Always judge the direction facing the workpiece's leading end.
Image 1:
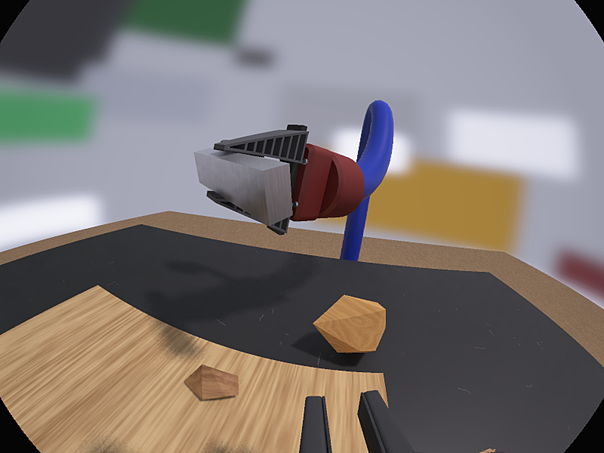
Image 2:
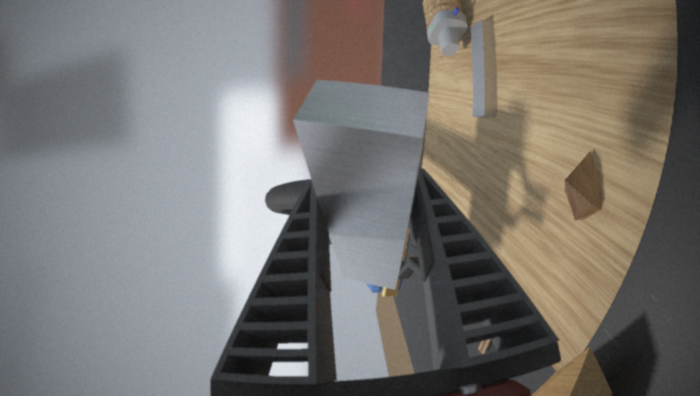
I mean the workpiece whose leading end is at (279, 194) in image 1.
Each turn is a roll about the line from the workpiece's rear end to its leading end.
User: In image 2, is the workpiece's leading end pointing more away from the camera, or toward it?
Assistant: Away
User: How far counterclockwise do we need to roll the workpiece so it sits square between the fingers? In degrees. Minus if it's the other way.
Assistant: -20
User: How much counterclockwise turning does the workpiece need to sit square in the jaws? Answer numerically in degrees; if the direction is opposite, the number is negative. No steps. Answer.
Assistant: -20
